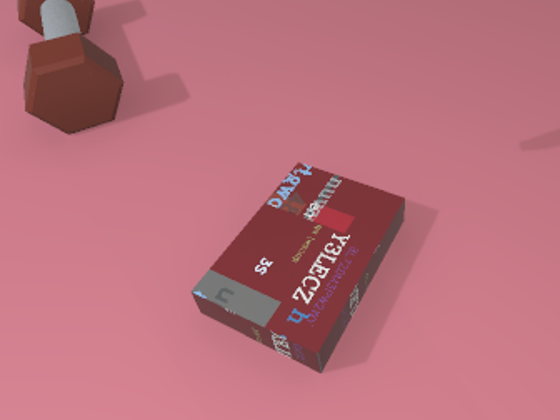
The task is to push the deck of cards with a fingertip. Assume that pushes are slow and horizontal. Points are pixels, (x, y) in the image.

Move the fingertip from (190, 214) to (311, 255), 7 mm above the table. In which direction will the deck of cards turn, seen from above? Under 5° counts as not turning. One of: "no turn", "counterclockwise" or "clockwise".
no turn
